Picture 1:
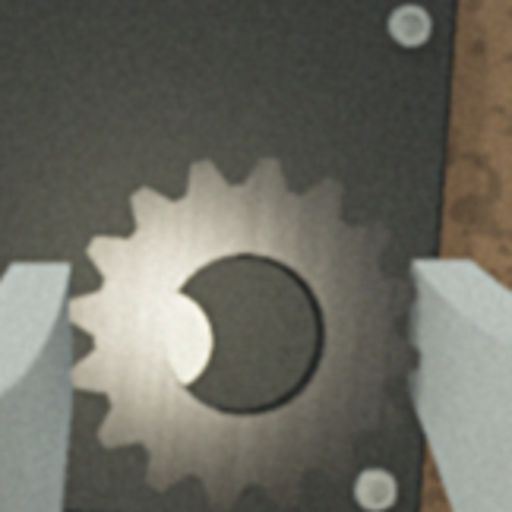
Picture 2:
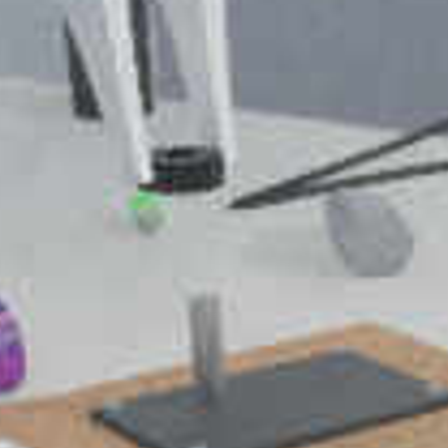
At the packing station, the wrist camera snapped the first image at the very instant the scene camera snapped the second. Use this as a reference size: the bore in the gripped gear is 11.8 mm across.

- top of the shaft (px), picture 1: [160, 340]
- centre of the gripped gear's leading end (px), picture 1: [239, 332]
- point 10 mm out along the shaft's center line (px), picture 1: [161, 343]
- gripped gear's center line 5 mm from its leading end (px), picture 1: [242, 333]
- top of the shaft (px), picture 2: [203, 297]
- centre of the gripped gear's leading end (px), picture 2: [180, 185]
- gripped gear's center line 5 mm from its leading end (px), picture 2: [179, 168]
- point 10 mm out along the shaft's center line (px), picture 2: [201, 265]
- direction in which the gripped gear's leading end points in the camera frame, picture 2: [0.02, 0.92, 0.39]
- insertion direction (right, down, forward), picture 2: [0.03, 0.92, 0.39]
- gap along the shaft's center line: 35.7 mm
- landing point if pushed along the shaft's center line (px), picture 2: [190, 302]
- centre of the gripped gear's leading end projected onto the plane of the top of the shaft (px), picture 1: [222, 325]

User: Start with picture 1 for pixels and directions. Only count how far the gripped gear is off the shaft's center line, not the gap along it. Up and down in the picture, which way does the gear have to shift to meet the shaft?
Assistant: Down

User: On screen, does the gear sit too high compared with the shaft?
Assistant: Yes

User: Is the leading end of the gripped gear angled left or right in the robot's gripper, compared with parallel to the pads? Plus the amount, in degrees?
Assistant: right, 1°

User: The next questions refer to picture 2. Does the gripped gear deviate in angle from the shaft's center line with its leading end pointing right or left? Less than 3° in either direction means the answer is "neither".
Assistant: neither
